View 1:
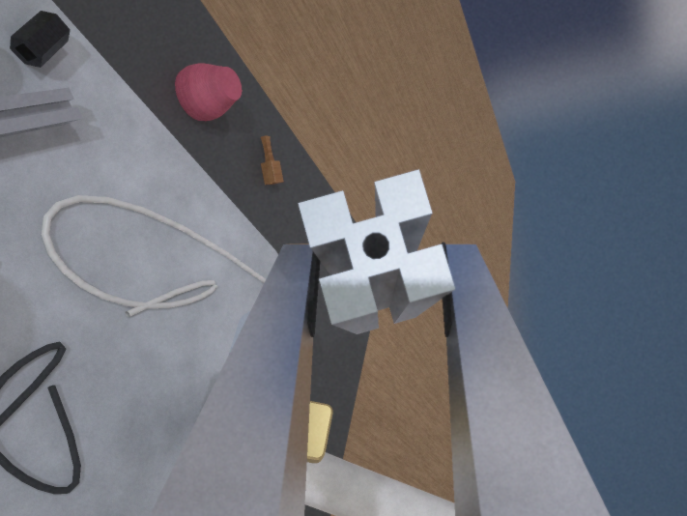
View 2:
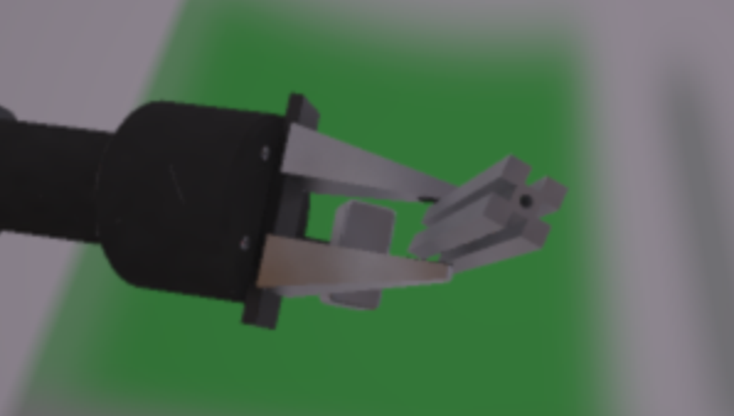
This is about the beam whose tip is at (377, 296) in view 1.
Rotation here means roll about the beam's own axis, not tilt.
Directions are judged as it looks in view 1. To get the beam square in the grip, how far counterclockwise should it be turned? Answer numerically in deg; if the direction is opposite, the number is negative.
-16
